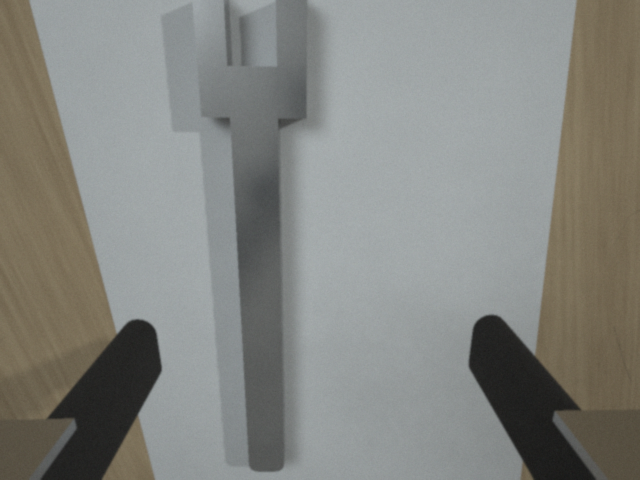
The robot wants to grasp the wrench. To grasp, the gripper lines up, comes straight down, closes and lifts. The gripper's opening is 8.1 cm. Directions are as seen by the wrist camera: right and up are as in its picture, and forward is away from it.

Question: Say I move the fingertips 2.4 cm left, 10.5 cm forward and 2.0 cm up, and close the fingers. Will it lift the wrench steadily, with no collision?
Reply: Yes

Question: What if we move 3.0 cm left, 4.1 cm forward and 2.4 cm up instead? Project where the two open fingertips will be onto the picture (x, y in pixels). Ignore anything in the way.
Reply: [121, 252] and [345, 250]

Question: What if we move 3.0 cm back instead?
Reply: [99, 388] and [525, 382]

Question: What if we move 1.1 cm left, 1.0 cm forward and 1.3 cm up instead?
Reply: [135, 293] and [416, 290]
